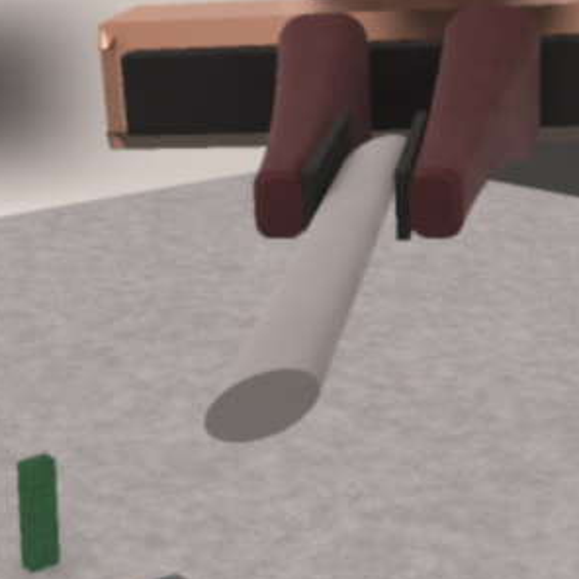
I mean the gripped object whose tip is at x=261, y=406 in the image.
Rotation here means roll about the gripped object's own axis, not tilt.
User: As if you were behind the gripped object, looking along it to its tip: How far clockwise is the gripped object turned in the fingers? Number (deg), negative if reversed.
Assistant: 26
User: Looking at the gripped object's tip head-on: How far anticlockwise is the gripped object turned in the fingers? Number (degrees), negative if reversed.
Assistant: 26
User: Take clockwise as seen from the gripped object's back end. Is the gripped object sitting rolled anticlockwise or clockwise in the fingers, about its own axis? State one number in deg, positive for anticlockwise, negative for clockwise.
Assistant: -26
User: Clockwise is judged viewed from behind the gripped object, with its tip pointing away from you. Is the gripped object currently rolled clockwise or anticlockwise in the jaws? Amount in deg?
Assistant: Clockwise, 26°
